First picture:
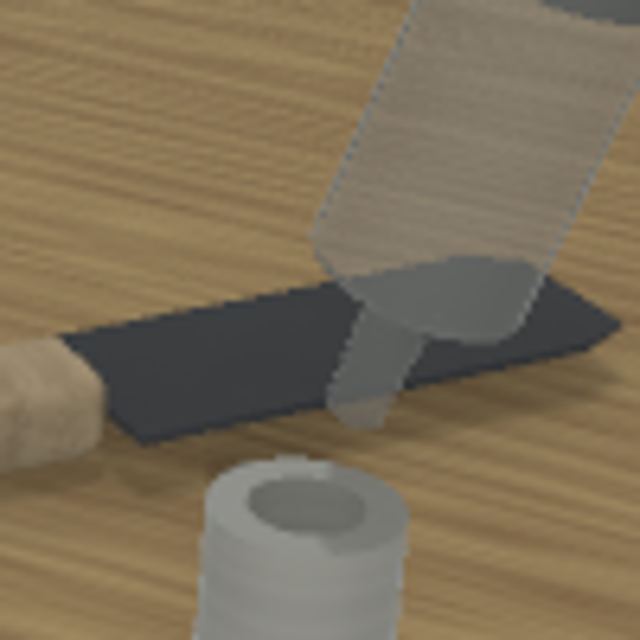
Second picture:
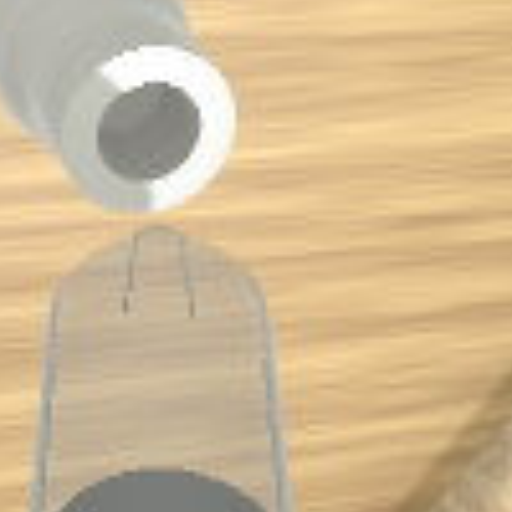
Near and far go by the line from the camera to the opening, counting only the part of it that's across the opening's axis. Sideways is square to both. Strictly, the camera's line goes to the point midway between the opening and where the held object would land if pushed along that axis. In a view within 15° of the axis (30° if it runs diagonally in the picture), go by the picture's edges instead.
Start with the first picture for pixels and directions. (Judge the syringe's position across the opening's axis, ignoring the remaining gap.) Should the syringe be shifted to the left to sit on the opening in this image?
Yes
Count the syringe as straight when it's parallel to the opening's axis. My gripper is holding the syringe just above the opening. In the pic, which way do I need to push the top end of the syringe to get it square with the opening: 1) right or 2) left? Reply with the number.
2
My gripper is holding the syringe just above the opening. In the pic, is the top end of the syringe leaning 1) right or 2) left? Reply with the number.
1
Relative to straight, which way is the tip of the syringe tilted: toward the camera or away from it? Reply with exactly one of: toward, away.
away
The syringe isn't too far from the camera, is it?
Yes, it is.
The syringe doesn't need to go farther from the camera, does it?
No, it doesn't.
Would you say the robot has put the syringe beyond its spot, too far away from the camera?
Yes
